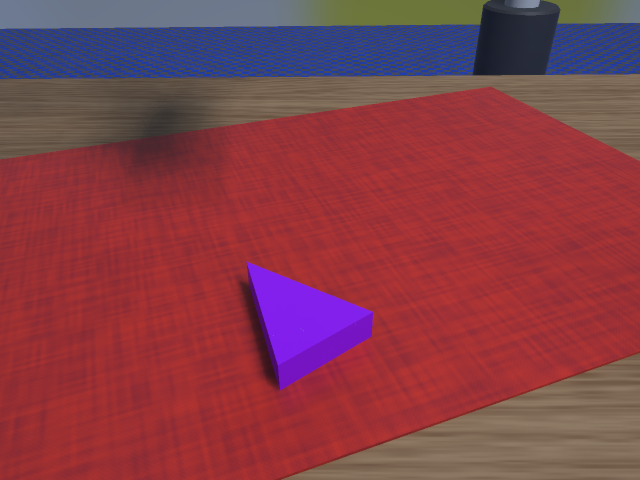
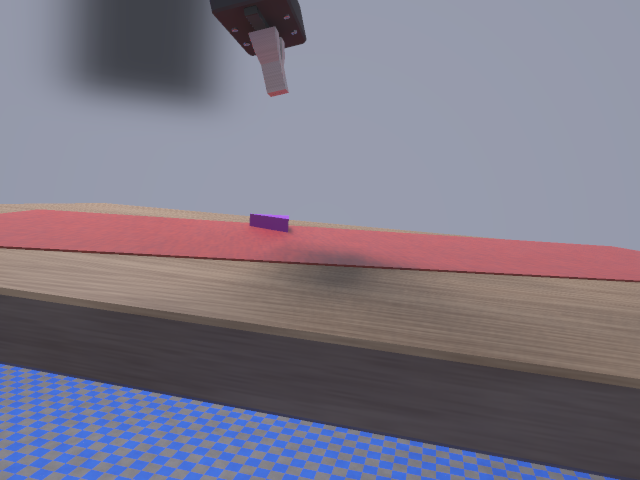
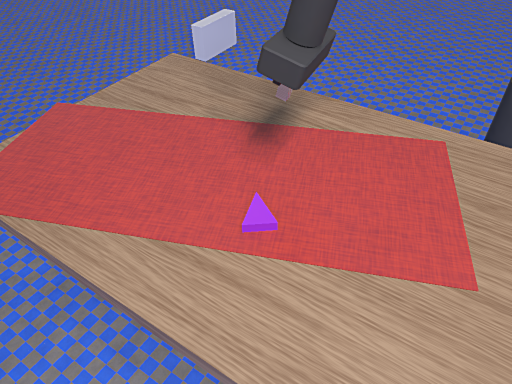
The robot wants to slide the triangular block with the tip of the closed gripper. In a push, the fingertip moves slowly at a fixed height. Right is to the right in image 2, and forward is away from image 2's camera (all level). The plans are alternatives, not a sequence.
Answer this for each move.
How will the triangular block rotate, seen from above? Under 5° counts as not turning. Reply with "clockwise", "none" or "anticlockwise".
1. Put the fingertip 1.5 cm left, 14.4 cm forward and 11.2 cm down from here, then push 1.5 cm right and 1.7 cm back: clockwise
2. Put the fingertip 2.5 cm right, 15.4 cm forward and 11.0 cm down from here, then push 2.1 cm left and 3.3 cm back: anticlockwise
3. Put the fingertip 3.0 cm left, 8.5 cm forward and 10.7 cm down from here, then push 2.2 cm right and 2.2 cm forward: none
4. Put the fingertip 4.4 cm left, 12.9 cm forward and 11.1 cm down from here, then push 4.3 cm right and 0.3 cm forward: clockwise
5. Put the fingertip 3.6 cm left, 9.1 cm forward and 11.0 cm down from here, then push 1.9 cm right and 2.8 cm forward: clockwise
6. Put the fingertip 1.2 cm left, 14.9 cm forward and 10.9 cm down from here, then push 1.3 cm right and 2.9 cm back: clockwise
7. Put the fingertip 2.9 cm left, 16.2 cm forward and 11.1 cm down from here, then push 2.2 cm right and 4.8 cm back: none
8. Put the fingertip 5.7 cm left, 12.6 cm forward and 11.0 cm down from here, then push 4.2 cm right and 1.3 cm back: none
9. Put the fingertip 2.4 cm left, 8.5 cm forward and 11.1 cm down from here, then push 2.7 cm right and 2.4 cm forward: anticlockwise
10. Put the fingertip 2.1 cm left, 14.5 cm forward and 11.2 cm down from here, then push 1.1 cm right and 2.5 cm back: none
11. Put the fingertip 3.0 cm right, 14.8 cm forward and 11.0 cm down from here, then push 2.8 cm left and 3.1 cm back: anticlockwise
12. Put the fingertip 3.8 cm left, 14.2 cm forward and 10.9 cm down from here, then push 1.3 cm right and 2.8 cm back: anticlockwise
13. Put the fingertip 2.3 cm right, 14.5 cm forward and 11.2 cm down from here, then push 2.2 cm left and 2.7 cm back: anticlockwise
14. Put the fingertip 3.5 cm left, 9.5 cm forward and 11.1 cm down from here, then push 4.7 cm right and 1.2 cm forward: anticlockwise
